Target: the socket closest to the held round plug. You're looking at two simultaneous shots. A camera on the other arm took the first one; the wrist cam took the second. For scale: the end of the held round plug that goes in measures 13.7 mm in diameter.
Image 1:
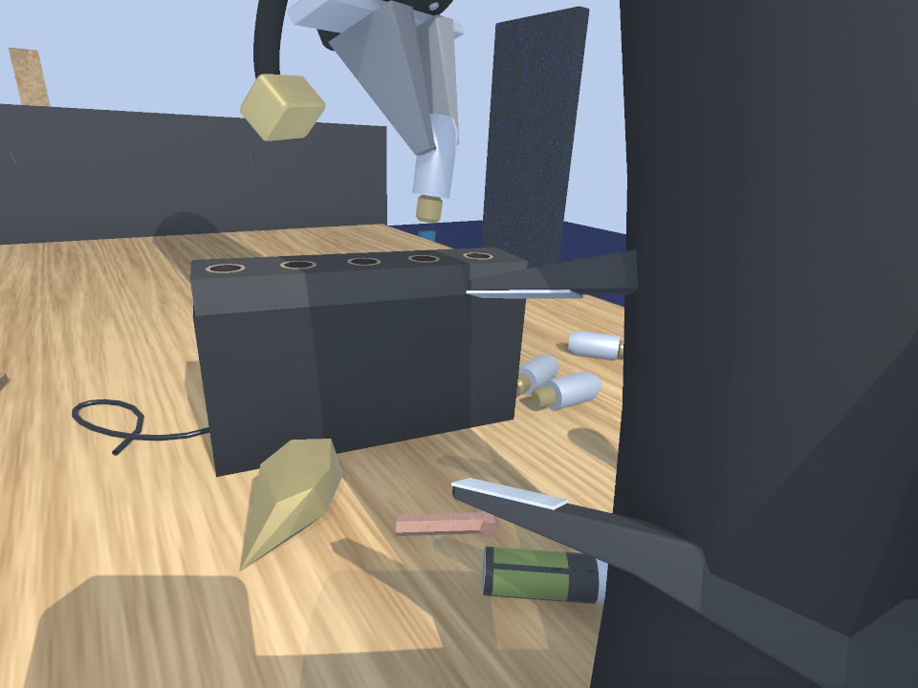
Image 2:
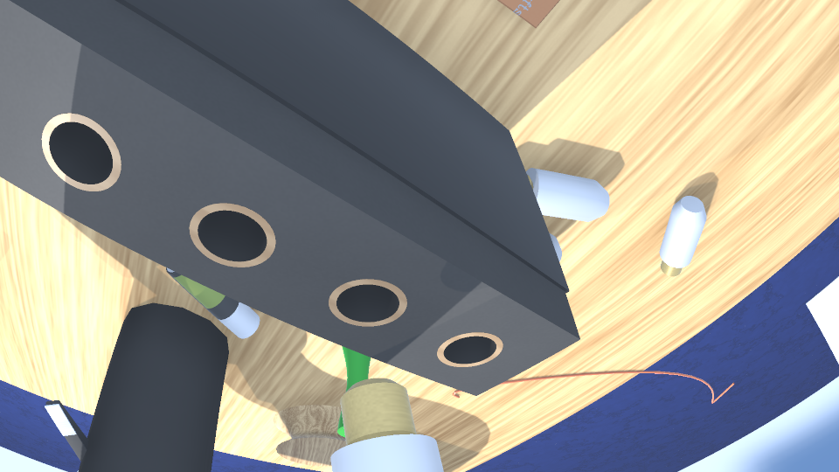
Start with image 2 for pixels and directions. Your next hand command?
Tilt the held round plug's tail end 8° left and 2° towards the camera, pivoting on its tip. Move the held round plug 0.001 m left and 0.001 m towards the camera. Then guide it straight in.
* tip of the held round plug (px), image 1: (427, 221)
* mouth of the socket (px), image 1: (423, 258)
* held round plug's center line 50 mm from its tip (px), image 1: (440, 125)
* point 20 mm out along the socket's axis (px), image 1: (424, 222)
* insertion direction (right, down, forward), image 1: [-0.05, 0.93, 0.37]
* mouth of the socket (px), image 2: (367, 304)
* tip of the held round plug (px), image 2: (372, 388)
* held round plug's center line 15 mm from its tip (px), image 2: (384, 457)
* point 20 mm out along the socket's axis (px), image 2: (368, 382)
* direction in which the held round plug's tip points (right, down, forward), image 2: [-0.20, -0.73, 0.65]
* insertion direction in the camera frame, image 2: [-0.07, -0.71, 0.71]
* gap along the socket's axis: 0.021 m
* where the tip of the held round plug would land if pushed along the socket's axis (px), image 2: (371, 307)
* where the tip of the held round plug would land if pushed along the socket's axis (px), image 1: (426, 258)
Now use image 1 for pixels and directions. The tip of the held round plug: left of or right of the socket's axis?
right
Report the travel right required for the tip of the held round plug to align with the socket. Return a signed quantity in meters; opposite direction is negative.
-0.001
